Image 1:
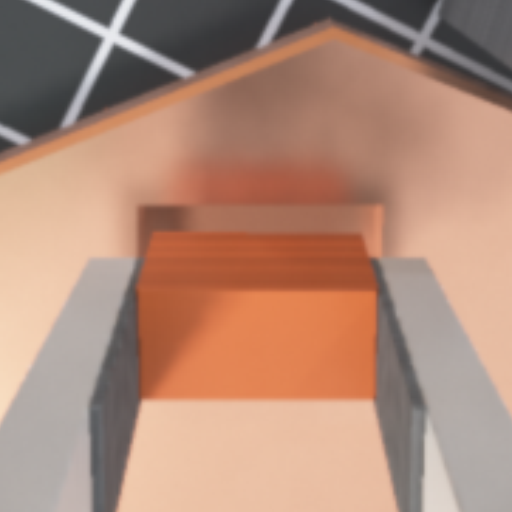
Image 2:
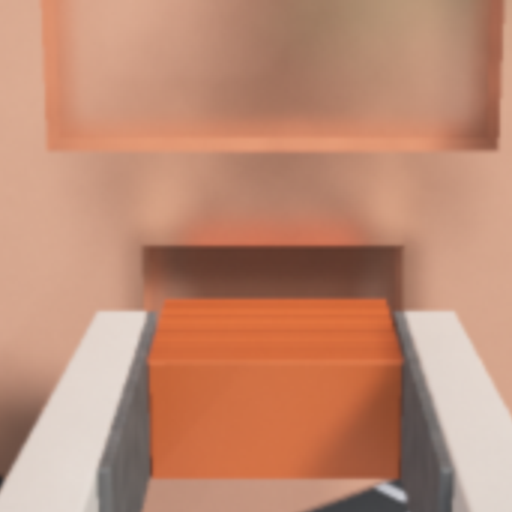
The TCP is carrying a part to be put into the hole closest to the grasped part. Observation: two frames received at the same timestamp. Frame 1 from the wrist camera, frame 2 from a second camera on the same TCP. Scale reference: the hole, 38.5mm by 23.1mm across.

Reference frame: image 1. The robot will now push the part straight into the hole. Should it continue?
Yes. It's lined up and straight, so slide it straight in.
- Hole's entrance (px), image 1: [259, 275]
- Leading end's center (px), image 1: [257, 281]
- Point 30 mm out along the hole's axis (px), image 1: [260, 371]
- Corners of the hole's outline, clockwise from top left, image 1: [136, 205], [383, 205], [379, 343], [139, 343]
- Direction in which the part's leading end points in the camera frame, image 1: [0.00, -0.17, 0.99]
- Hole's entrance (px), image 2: [272, 318]
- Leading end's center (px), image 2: [275, 351]
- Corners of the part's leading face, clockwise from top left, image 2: [165, 299], [385, 299], [383, 402], [167, 402]
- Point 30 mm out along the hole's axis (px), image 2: [272, 418]
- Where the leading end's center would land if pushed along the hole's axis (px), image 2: [275, 331]
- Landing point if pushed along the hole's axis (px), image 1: [257, 263]
